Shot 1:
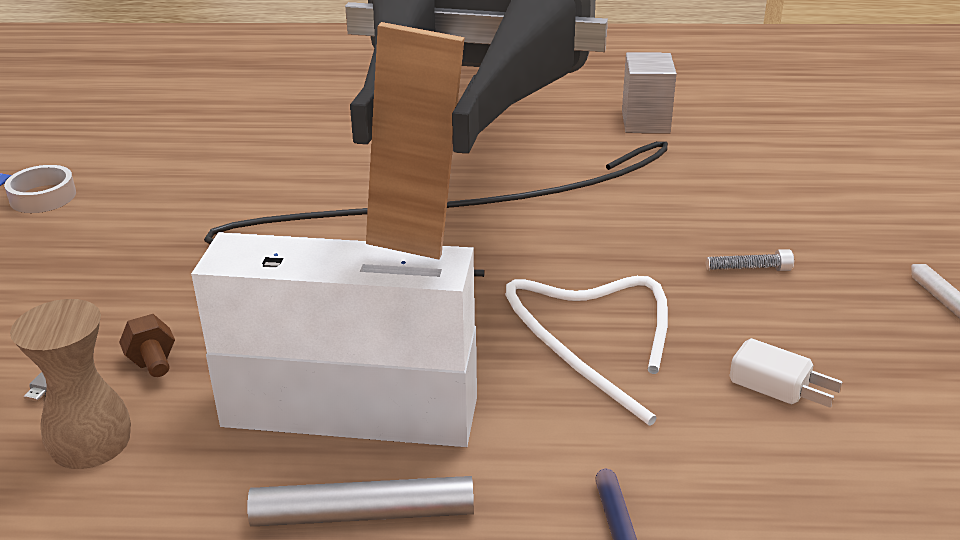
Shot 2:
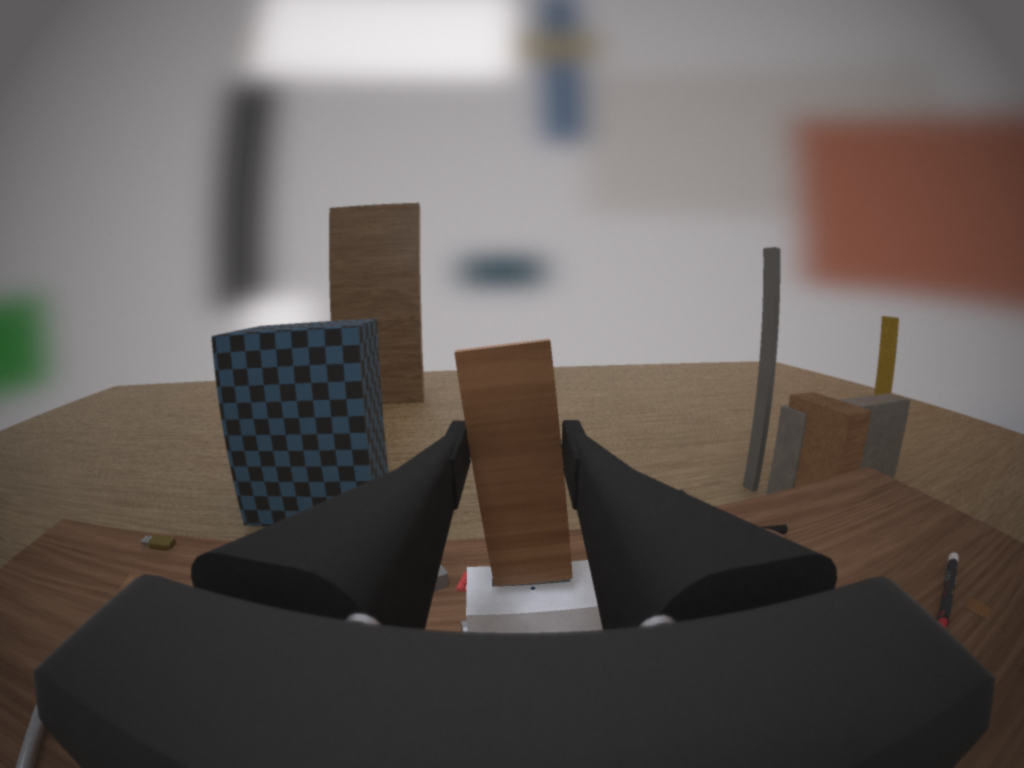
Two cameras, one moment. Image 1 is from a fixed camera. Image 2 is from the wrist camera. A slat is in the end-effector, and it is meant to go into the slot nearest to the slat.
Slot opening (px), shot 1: [400, 270]
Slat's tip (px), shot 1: [403, 249]
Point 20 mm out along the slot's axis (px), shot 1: [398, 230]
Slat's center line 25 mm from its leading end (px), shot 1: [407, 199]
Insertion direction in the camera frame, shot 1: [0.01, 0.84, 0.54]
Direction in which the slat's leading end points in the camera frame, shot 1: [-0.11, 0.83, 0.55]
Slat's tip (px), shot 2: [533, 580]
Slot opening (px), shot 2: [531, 580]
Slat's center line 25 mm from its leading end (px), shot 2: [526, 531]
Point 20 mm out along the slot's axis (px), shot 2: [532, 543]
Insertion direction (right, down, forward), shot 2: [0.01, 0.98, 0.20]
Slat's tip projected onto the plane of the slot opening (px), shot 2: [533, 590]
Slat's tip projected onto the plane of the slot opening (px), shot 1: [404, 261]
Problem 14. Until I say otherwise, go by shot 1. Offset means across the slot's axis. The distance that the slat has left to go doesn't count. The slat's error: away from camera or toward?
Away from the camera.
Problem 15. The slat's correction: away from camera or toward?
Toward the camera.
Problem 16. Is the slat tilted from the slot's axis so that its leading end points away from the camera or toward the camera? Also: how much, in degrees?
Away, 1°
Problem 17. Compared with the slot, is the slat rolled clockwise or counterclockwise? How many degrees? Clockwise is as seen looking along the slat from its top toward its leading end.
Clockwise, 5°
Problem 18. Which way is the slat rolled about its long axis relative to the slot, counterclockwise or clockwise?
Clockwise
